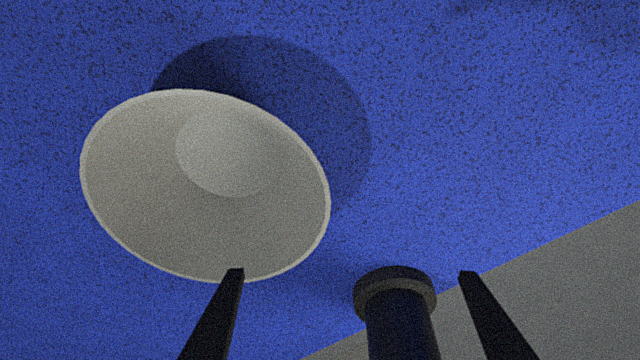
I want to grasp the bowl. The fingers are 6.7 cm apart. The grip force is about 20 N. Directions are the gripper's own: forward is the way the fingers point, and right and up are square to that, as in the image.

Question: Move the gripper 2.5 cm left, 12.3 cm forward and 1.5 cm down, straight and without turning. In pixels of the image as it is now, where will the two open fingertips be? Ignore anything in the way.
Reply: [241, 128] and [351, 129]

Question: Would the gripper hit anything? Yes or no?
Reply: No
